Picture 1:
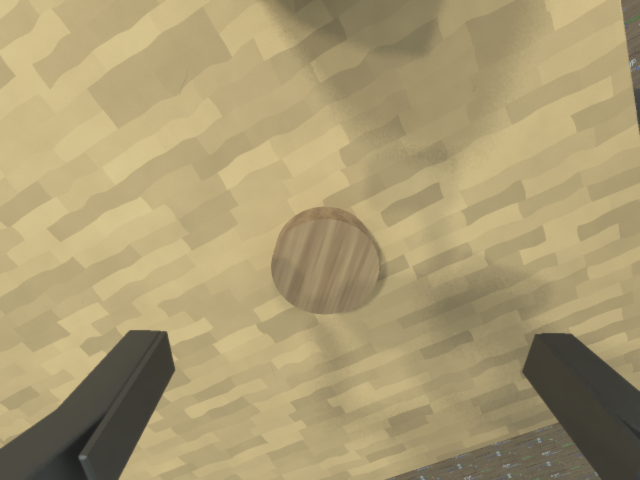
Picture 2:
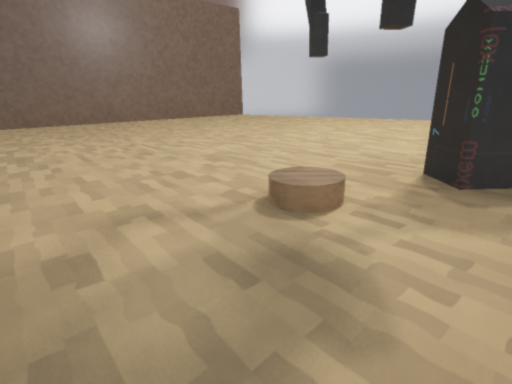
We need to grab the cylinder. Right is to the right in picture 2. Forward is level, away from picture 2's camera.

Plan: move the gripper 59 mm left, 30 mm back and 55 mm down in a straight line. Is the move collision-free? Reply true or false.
true
